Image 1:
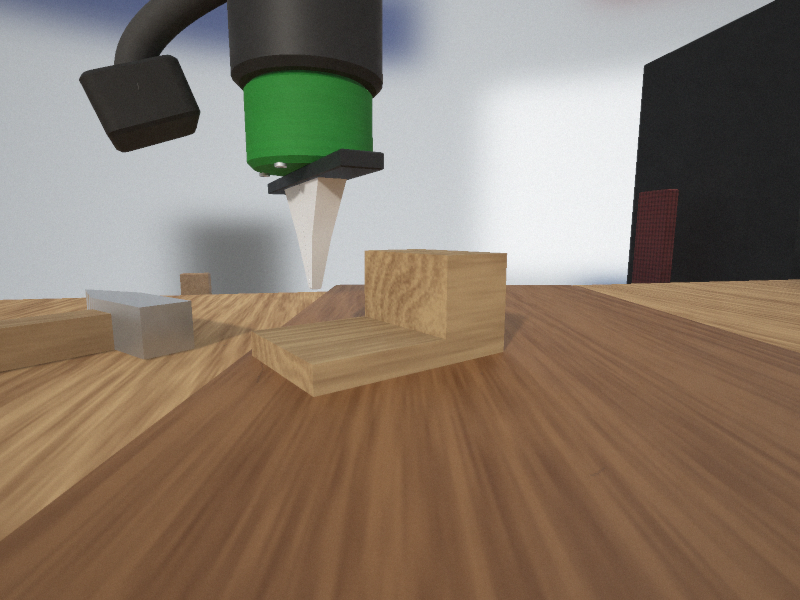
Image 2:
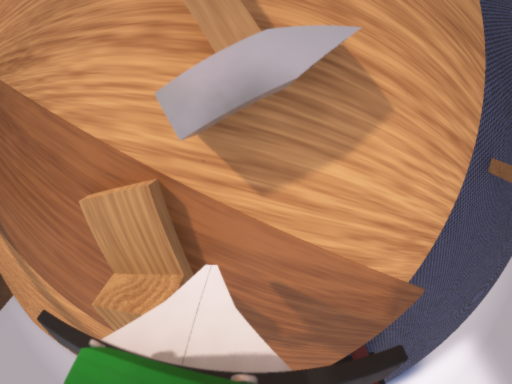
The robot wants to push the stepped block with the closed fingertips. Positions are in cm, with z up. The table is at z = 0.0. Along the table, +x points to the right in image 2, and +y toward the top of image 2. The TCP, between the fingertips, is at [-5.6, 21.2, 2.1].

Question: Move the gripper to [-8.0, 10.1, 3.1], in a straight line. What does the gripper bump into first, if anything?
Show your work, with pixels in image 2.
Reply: Path of the gripper's tip: [212, 267] to [201, 368]
Height above the table: 2.1 cm to 3.1 cm
After 3.7 cm, a finger hits the stepped block at [186, 342].
Answer: The stepped block
